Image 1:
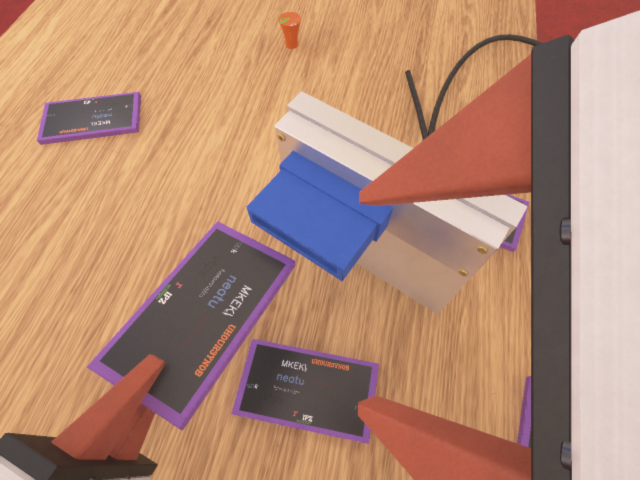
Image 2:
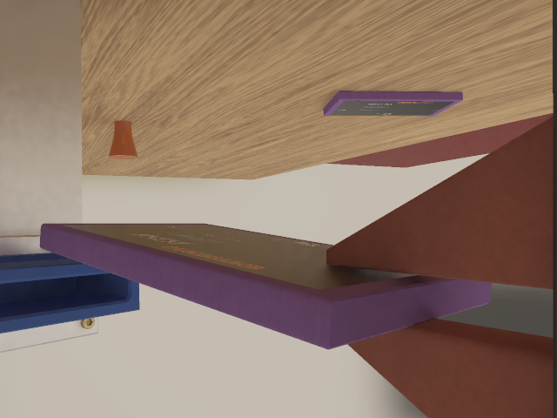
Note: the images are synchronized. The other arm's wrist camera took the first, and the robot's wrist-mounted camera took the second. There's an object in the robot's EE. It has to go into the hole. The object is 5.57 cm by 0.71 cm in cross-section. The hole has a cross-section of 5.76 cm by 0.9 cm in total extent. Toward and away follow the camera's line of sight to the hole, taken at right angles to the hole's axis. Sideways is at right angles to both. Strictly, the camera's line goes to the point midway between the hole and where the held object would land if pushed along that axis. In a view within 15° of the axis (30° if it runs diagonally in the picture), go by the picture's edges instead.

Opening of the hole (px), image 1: (293, 244)
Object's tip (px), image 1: (255, 243)
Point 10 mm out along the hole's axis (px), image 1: (282, 257)
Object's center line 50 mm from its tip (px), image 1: (203, 310)
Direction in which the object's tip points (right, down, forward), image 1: [0.47, -0.71, 0.52]
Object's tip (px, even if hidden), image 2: (132, 234)
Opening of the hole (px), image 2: (42, 296)
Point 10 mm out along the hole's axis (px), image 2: (61, 298)
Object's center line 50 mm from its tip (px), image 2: (237, 258)
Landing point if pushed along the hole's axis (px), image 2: (119, 234)
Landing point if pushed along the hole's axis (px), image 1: (262, 235)
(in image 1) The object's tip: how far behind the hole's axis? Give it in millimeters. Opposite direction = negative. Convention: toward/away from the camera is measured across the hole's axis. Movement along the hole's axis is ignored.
25
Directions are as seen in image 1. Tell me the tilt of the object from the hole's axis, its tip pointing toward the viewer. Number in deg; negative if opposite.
-9.6
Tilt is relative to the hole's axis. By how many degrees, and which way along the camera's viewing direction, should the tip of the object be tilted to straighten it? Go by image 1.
9.6° toward the camera
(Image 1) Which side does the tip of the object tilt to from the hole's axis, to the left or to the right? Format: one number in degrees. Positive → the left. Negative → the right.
3.3
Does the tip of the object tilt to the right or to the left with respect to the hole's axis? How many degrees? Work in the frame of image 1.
Left, 3.3 deg
